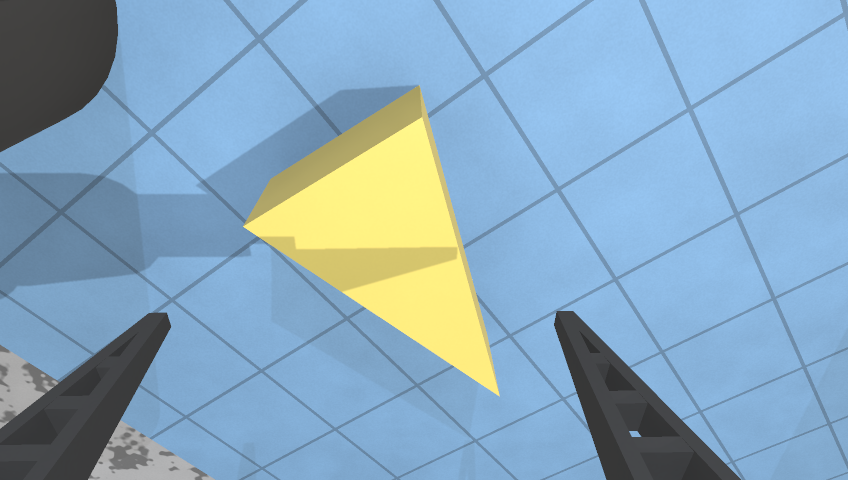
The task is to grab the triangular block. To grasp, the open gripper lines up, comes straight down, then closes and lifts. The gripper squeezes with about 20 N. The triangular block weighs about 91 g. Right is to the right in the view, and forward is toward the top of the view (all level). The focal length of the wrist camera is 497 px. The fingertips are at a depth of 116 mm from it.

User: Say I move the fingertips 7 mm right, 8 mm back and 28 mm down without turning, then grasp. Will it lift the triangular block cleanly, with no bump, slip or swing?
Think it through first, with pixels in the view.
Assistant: Open fingertips: (241, 276) and (550, 276)
Their height above the table: 38 mm
Way in: clear.
Between the pads: nothing. They close 5 mm short of it.
Answer: No
